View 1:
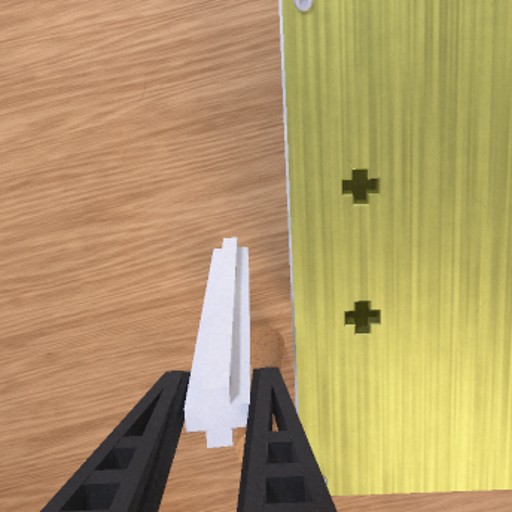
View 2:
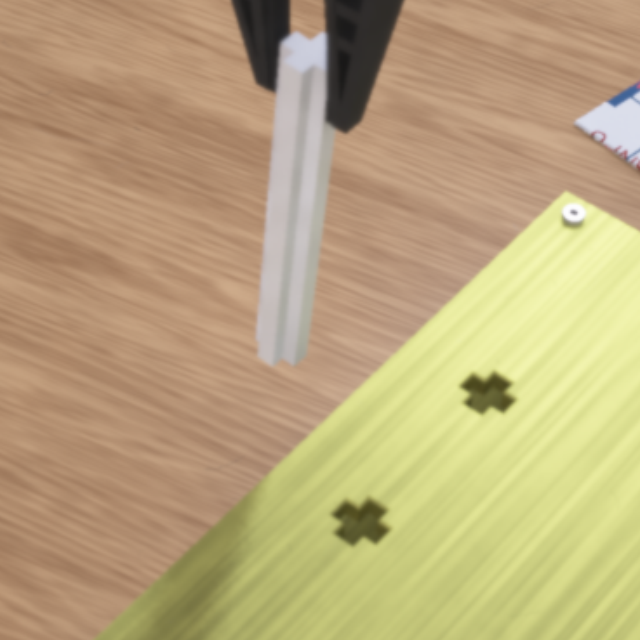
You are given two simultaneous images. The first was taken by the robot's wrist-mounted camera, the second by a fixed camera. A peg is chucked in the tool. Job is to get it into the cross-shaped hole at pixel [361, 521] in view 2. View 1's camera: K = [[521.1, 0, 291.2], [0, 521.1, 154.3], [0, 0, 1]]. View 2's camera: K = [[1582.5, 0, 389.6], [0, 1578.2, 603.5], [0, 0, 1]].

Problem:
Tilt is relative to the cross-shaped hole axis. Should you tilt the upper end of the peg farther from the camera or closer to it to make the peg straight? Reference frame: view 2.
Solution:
farther
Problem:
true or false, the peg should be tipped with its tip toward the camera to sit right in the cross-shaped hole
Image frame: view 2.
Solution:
true
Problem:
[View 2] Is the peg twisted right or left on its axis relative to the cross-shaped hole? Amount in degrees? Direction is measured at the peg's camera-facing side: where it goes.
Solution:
0°
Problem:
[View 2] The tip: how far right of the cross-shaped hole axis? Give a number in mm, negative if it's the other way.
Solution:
-15
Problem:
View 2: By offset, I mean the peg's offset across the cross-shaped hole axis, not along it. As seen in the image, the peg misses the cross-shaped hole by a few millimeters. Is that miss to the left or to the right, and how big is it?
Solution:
To the left, 15 mm
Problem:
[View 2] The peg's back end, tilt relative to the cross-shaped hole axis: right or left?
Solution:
right
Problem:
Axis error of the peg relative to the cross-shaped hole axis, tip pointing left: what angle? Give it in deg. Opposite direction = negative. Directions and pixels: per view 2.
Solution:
5
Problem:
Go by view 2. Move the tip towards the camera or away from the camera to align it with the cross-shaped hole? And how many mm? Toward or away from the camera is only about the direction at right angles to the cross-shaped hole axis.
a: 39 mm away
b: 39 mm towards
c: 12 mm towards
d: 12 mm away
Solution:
b
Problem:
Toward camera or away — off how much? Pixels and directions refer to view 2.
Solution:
39 mm away from the camera.
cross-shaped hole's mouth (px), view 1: (362, 318)
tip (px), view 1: (231, 254)
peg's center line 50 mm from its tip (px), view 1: (223, 347)
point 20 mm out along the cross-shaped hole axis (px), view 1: (373, 357)
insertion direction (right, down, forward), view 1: [0.00, -0.18, 0.98]
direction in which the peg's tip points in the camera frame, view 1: [-0.09, -0.15, 0.98]
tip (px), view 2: (281, 347)
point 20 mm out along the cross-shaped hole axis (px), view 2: (364, 451)
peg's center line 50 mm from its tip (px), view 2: (302, 148)
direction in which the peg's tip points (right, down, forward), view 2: [-0.13, 0.51, 0.85]
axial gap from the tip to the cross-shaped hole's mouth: 1 mm
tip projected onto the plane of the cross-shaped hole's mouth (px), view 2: (281, 352)
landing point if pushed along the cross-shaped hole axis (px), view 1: (231, 252)
